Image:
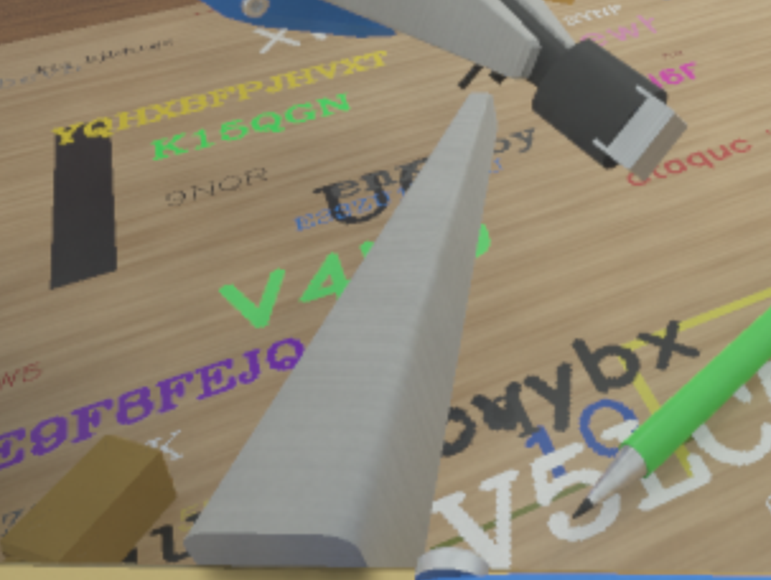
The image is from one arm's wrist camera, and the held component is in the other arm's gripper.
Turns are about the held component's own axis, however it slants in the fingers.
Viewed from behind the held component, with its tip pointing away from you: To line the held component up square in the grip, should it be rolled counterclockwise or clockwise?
clockwise

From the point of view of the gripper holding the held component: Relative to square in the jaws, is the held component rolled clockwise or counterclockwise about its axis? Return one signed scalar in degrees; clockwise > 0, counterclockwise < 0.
-25.4

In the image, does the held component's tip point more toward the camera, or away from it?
toward
